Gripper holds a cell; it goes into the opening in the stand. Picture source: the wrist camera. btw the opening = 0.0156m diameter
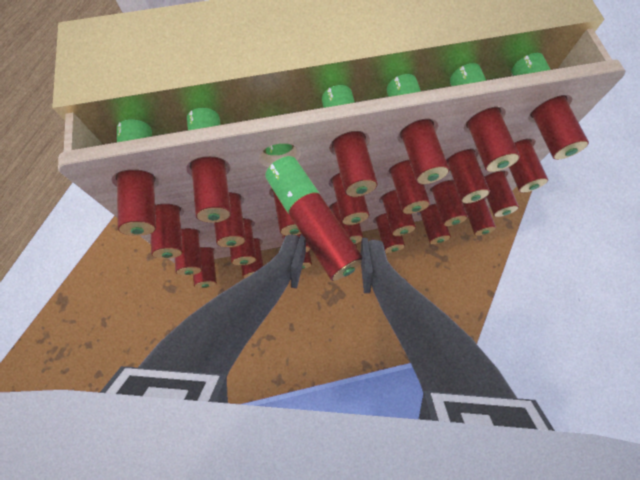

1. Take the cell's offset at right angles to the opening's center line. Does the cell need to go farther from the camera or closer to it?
Farther from the camera, by 9.8 mm.
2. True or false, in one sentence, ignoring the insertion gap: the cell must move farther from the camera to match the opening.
True, it must move farther from the camera.
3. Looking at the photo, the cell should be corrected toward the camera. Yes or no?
No
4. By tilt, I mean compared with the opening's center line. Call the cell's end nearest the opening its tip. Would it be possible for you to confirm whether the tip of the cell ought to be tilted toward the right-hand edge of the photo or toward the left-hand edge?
It ought to be tilted toward the right-hand edge.
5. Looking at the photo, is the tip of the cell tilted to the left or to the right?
To the left.
